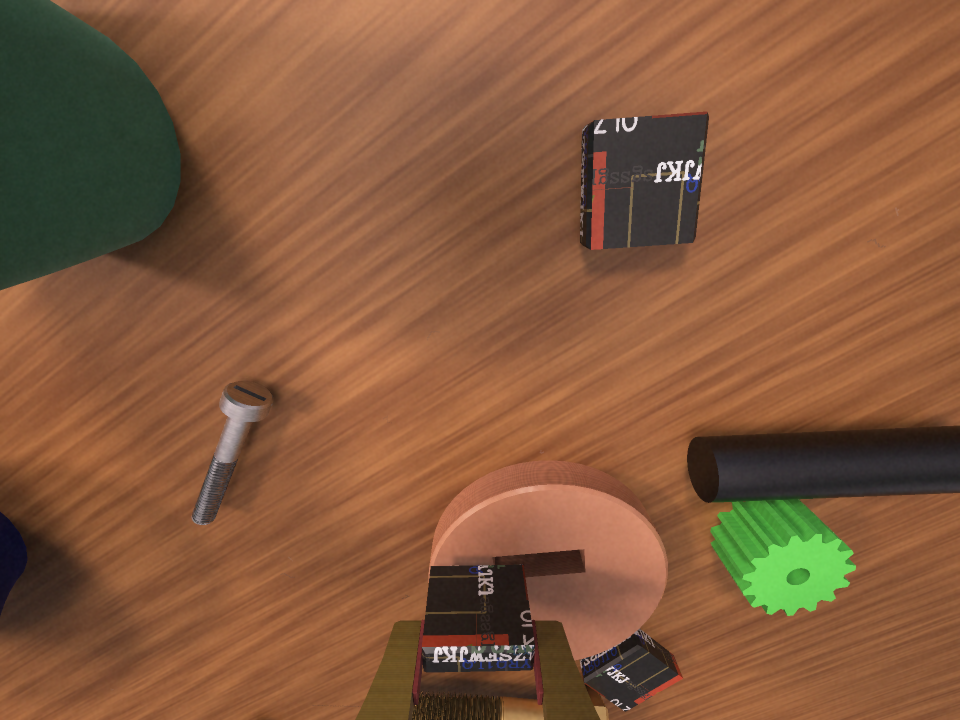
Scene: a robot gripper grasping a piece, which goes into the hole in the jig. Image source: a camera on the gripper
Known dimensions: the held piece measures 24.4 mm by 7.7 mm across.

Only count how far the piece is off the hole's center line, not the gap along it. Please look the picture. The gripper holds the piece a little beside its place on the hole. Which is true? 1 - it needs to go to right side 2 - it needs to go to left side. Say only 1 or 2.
1
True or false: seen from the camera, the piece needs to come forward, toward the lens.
False
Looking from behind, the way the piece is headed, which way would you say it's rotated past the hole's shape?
Clockwise.
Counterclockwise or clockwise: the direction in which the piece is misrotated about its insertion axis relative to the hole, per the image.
clockwise
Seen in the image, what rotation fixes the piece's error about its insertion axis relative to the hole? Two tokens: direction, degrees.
anticlockwise 7
